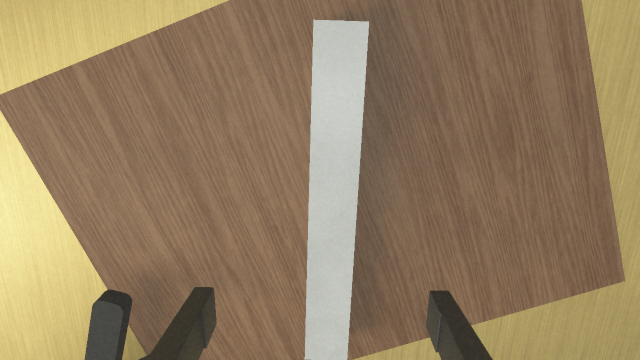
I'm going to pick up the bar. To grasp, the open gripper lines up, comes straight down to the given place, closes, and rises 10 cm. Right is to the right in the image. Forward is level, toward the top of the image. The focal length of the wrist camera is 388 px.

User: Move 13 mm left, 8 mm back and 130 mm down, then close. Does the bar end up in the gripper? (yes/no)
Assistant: yes

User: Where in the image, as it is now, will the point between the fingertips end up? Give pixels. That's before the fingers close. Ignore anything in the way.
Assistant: (304, 205)

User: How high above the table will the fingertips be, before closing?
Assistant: 15 mm

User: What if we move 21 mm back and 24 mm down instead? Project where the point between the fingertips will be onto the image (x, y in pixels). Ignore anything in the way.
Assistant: (321, 314)

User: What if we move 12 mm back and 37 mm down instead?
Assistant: (321, 282)

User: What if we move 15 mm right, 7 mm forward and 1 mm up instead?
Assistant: (362, 292)

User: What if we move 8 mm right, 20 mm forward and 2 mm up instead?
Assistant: (343, 263)

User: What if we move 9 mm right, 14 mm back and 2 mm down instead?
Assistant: (344, 333)

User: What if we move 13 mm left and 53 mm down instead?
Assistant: (296, 244)

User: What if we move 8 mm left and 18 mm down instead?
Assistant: (303, 282)
